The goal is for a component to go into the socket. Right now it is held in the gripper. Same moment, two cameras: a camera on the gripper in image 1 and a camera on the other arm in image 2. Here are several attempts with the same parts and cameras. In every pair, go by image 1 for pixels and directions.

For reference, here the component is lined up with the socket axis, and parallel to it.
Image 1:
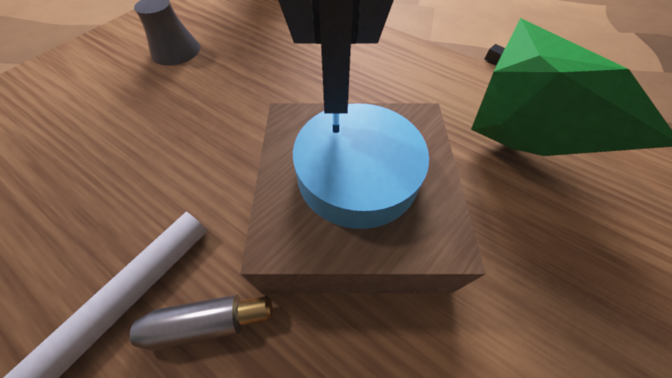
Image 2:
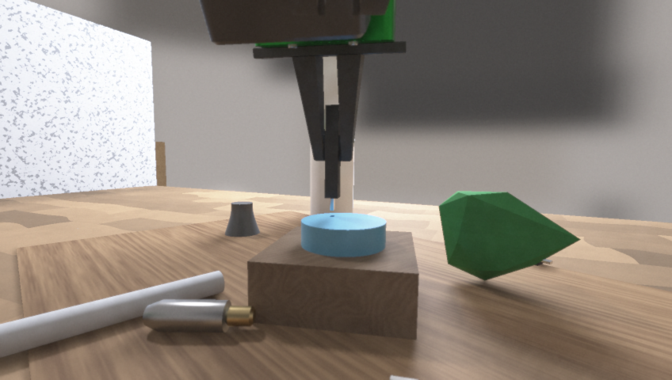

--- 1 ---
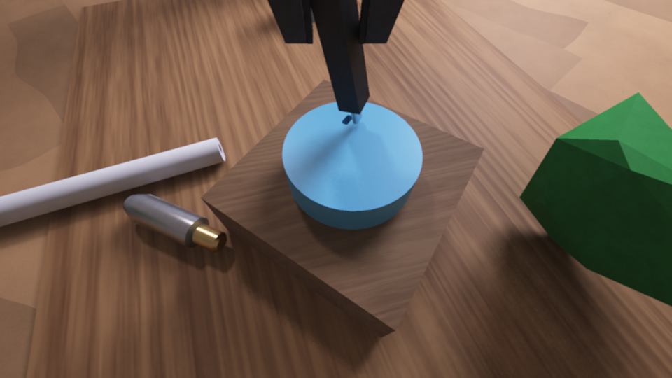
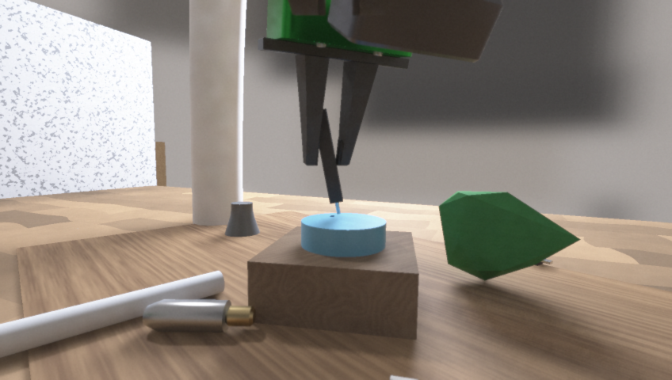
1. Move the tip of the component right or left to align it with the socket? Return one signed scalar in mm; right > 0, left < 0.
-4.1

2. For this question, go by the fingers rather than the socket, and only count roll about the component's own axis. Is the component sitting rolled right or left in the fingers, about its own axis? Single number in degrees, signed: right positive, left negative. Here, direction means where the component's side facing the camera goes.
-25.1

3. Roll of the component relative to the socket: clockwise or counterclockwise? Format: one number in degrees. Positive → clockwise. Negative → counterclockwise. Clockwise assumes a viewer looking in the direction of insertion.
-8.2

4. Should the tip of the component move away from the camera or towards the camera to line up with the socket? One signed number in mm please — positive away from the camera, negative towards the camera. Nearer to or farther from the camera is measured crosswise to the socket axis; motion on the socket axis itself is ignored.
1.7
